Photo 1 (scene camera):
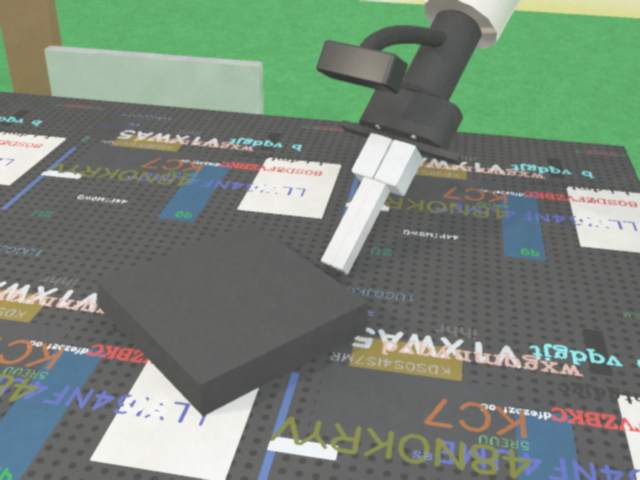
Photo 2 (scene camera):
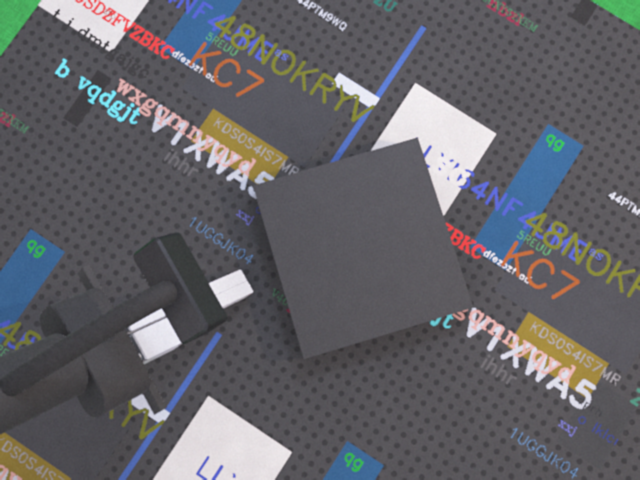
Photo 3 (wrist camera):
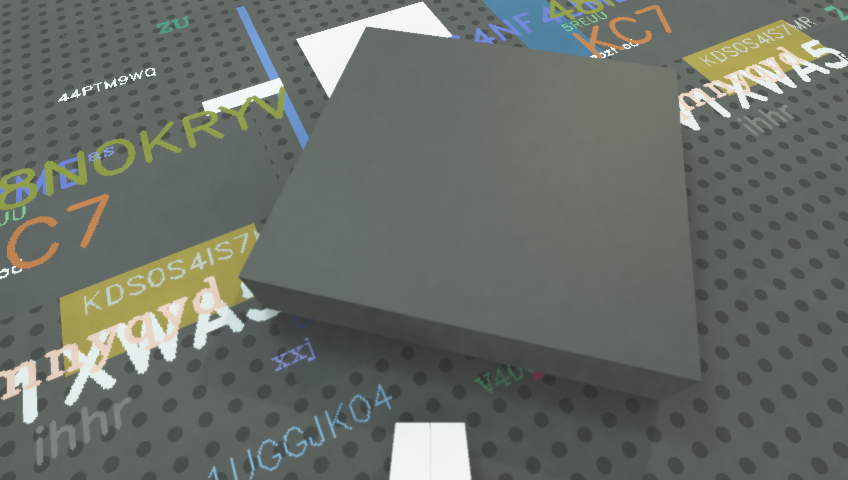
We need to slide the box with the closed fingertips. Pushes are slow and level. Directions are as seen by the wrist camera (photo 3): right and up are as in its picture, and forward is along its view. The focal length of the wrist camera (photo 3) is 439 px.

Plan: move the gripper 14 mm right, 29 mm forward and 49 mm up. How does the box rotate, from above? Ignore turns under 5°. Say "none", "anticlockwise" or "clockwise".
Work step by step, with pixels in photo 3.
The push goes from (430, 438) to (467, 270).
In photo 3, it goes mostly up.
The center of mass is at (486, 179). Projected to the push's height, it's at (484, 189).
The push's line passes through the center of mass.
Pushing up, through the center of mass, slides it with almost no turn.
Answer: none

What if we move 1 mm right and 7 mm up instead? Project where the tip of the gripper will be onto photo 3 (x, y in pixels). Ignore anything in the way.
(434, 414)

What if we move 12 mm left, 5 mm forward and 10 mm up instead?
(393, 398)

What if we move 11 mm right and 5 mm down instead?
(465, 455)
